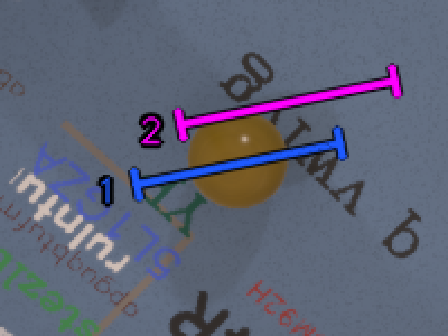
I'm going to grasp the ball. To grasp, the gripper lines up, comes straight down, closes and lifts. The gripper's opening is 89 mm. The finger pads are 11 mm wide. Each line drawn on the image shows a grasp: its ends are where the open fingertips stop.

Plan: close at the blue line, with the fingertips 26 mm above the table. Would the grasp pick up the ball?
Yes.
